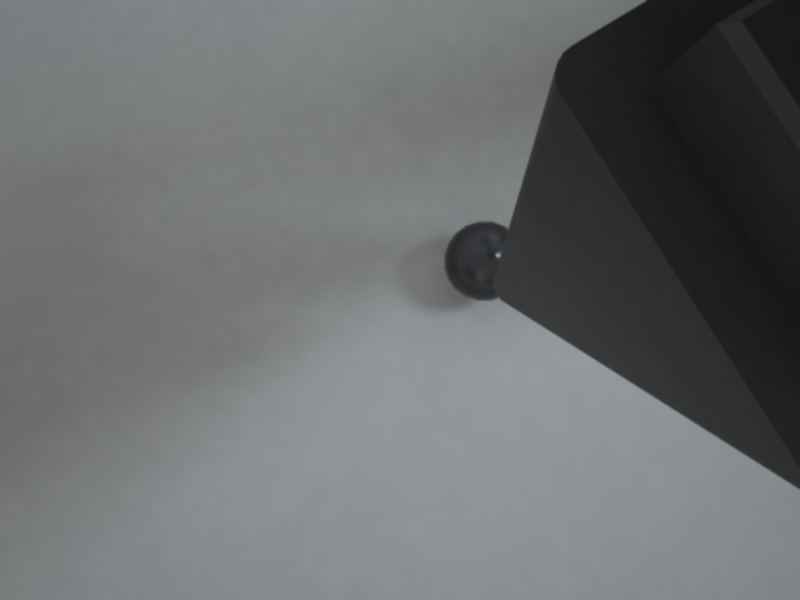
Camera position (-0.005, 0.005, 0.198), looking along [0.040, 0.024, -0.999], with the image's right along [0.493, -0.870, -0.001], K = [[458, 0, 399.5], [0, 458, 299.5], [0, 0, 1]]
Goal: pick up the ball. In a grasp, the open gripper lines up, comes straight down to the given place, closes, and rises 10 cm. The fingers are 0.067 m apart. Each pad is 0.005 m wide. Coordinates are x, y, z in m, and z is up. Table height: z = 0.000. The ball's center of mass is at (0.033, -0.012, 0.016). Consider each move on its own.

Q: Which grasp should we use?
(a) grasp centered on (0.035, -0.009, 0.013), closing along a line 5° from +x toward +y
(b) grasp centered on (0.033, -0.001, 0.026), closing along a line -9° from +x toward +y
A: (a)

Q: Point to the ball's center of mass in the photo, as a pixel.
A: (483, 261)

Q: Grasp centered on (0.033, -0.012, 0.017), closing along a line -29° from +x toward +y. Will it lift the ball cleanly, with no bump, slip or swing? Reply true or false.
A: true

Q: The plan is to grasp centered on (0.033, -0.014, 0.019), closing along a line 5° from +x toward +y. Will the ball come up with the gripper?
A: Yes.

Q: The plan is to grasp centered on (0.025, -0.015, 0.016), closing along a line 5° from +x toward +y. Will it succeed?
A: Yes

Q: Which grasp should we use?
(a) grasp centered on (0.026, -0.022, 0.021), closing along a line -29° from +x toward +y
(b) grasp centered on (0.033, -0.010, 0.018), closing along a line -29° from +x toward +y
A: (b)

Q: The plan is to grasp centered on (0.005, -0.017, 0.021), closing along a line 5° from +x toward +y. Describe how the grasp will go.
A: A finger hits the ball on the way in.

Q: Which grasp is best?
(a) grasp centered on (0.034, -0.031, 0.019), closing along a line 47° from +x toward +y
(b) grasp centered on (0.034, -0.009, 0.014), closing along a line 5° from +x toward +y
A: (b)
